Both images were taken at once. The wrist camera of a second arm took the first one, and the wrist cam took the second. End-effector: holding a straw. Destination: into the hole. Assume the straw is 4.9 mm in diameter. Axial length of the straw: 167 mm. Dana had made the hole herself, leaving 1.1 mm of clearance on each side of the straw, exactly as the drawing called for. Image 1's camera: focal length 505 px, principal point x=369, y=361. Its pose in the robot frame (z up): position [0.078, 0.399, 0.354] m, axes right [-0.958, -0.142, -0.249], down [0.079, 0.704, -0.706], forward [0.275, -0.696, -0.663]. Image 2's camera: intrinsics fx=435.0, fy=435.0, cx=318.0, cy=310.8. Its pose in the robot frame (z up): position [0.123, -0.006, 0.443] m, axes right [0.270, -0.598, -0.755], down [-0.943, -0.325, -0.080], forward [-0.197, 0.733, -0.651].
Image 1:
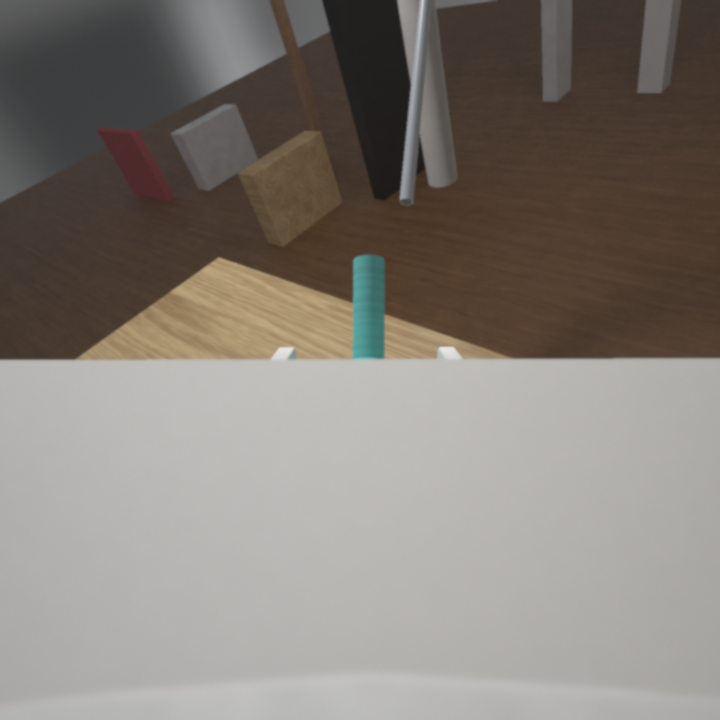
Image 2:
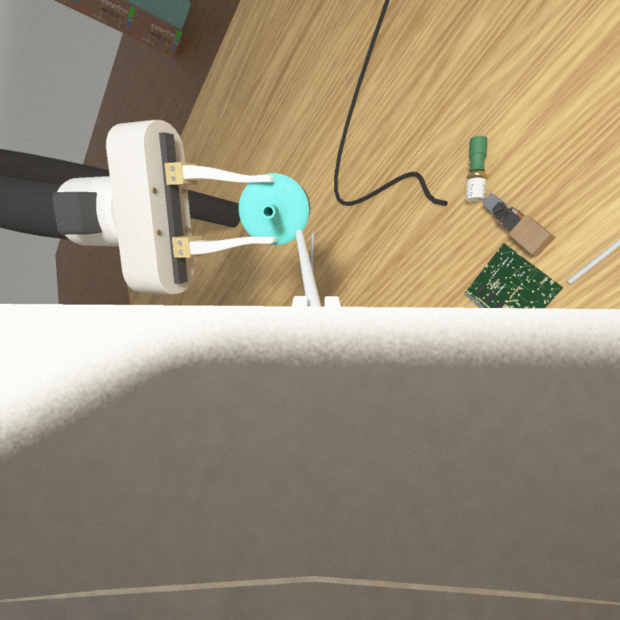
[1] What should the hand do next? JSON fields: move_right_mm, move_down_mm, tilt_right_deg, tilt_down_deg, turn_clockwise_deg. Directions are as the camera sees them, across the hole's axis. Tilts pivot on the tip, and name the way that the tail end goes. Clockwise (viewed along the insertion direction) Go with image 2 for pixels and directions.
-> {"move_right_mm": -23.4, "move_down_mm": -12.9, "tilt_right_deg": -4, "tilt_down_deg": -5, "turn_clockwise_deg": 0}
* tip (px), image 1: x=406, y=201
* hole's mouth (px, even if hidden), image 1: x=369, y=260
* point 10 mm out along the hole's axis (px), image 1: x=369, y=229
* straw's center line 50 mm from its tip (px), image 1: x=417, y=83
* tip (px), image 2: x=299, y=233
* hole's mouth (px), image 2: x=268, y=211
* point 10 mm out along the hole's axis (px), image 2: x=266, y=212
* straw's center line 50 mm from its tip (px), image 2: x=302, y=249
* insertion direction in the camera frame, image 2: [0.00, -0.25, 0.97]
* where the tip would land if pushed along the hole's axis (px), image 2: x=301, y=229
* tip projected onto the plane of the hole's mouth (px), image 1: x=406, y=282
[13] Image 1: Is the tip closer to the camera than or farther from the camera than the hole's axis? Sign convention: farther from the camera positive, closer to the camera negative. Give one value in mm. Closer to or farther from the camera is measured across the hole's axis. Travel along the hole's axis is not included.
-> 23.7
